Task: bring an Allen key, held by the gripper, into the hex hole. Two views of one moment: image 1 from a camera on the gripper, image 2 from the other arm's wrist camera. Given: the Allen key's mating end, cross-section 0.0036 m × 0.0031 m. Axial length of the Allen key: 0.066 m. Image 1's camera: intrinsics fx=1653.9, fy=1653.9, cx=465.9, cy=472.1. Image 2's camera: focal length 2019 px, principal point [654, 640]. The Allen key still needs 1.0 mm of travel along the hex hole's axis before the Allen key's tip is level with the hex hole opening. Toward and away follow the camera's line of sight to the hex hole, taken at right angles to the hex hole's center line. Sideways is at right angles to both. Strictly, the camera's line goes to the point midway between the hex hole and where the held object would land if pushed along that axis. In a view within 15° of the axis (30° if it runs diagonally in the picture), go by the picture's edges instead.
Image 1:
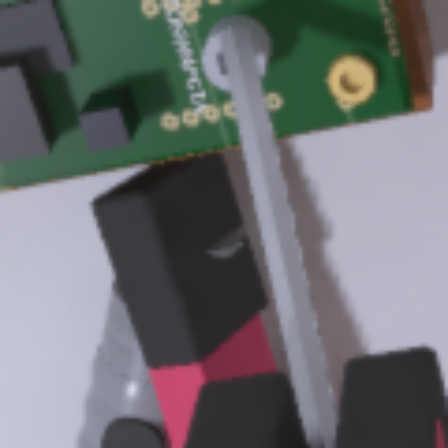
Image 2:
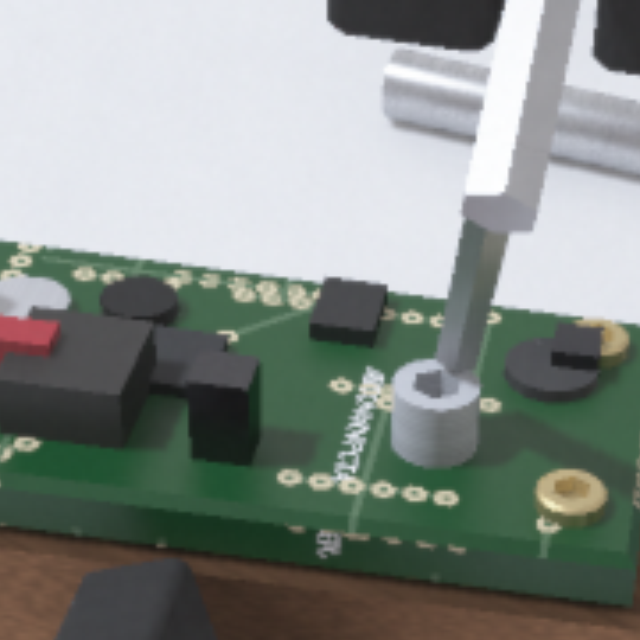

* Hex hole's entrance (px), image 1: [233, 61]
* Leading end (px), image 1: [235, 36]
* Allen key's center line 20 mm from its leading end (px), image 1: [269, 189]
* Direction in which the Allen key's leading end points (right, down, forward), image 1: [-0.23, -0.86, 0.46]
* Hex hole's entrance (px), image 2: [437, 384]
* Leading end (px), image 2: [457, 354]
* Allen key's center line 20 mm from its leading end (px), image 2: [485, 231]
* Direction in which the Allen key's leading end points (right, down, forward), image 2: [-0.19, 0.27, 0.94]
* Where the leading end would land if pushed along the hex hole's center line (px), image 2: [456, 364]
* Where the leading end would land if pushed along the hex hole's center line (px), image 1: [236, 33]
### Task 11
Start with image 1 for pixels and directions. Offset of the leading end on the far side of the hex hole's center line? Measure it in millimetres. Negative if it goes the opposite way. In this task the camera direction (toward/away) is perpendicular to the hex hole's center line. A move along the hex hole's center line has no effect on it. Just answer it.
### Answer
-2.9
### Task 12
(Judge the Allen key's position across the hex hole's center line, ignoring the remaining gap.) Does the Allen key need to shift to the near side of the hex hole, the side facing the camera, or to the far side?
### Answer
far
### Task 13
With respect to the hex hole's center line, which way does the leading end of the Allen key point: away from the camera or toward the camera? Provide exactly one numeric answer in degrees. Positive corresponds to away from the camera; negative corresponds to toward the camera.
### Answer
-22
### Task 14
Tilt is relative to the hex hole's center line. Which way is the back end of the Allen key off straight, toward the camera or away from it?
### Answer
Away from the camera, by 22°.
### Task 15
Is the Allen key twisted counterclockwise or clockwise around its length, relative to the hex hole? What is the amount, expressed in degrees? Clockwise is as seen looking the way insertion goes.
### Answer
0°
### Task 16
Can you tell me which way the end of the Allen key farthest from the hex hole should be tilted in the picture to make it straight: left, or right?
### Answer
Left
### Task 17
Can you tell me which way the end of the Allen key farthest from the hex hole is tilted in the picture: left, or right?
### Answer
Right
